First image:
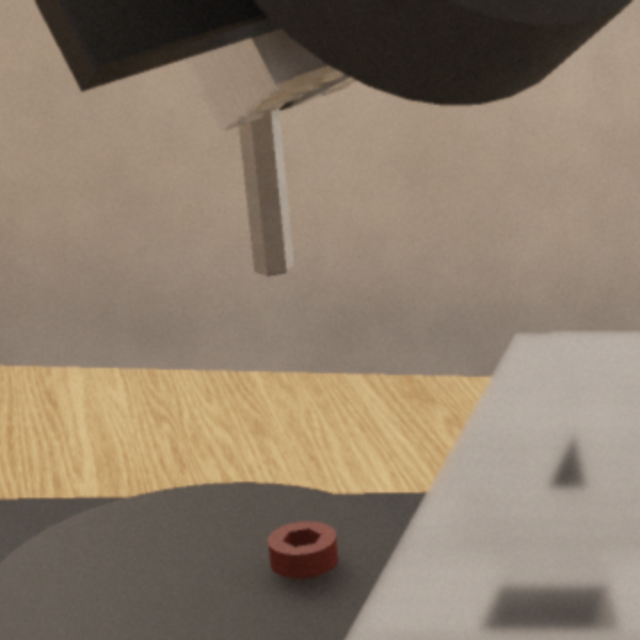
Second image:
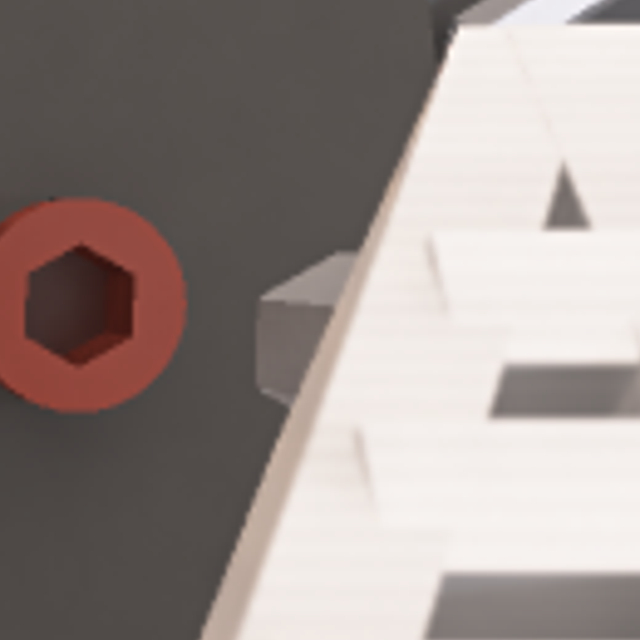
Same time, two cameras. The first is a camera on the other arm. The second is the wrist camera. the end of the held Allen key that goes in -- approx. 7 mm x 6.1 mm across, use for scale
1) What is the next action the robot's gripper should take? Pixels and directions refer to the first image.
It's lined up and straight, so guide it straight in.
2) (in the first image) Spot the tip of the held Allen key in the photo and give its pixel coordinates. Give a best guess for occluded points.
[274, 270]
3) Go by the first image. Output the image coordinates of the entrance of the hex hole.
[301, 537]
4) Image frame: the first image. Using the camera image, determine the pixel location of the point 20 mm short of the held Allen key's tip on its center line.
[262, 155]
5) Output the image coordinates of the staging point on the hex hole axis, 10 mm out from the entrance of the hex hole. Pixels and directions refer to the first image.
[297, 490]
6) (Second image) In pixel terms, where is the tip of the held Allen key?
[330, 342]
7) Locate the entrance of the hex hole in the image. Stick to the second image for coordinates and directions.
[79, 305]
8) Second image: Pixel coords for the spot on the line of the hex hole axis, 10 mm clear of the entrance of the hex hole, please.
[112, 311]
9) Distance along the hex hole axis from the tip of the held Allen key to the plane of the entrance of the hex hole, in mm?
52 mm
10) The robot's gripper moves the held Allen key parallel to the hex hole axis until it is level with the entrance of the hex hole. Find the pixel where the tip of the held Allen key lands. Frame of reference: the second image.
[81, 303]
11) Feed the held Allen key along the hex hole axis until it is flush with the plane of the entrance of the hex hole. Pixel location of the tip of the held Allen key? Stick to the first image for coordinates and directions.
[301, 537]
